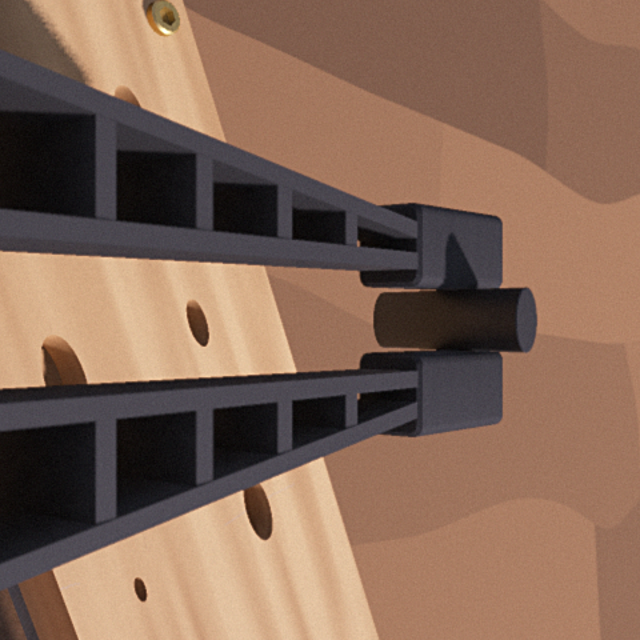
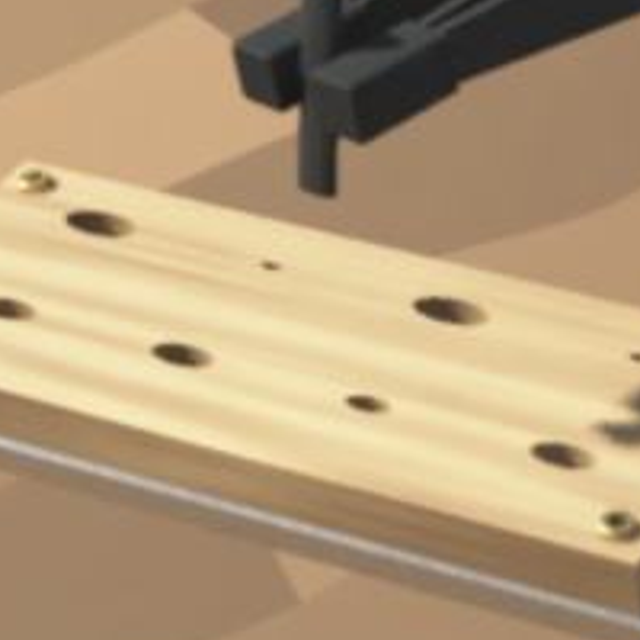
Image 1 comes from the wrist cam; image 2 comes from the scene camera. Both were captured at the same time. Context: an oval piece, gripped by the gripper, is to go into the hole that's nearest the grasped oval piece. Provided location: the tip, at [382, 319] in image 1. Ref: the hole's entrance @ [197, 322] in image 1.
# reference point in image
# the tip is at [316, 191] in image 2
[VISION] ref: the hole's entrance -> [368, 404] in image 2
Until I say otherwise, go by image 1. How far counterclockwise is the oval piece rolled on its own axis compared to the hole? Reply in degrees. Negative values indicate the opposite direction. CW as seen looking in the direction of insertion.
-19.1
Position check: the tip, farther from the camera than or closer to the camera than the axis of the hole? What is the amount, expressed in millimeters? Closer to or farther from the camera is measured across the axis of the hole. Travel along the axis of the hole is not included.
farther, 0.9 mm
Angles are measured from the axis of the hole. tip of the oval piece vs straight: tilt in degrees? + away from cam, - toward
+16.2°
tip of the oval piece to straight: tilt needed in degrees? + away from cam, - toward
-16.2°
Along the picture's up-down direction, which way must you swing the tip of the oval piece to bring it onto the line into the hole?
Downward
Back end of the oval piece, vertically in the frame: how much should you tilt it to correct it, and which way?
3.8°, up
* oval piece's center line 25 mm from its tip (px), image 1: [510, 319]
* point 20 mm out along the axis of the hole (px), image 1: [293, 309]
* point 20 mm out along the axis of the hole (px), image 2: [351, 287]
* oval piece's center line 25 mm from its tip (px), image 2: [321, 6]
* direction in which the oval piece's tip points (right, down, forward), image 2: [-0.09, 0.91, 0.40]
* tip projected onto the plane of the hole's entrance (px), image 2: [348, 399]
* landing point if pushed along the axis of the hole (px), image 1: [205, 341]
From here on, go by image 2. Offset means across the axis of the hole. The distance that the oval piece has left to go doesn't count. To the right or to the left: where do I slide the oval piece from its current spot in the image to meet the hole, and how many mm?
To the right, 2.7 mm
